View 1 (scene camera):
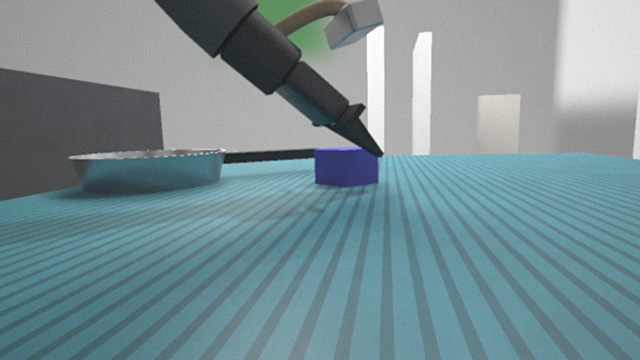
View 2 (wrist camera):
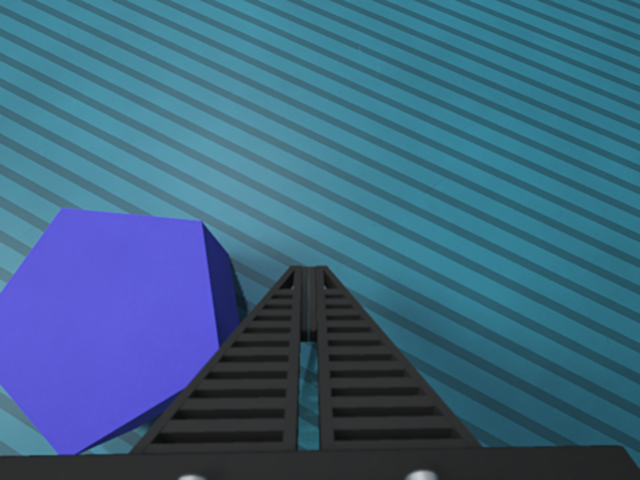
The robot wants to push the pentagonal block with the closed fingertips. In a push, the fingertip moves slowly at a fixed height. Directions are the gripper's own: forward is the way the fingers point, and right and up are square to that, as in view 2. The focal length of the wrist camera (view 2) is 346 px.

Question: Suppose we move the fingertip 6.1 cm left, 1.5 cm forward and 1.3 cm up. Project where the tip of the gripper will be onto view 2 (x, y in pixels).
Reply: (122, 212)

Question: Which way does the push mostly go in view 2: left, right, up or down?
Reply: left

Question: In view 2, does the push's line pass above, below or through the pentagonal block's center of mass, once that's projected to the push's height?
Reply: Above it

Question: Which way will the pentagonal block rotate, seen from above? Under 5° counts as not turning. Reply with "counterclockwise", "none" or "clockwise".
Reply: counterclockwise

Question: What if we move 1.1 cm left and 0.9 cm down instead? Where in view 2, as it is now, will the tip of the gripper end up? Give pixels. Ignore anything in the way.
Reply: (276, 293)

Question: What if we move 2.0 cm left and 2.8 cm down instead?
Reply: (253, 334)

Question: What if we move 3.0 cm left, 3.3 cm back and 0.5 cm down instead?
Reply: (183, 376)
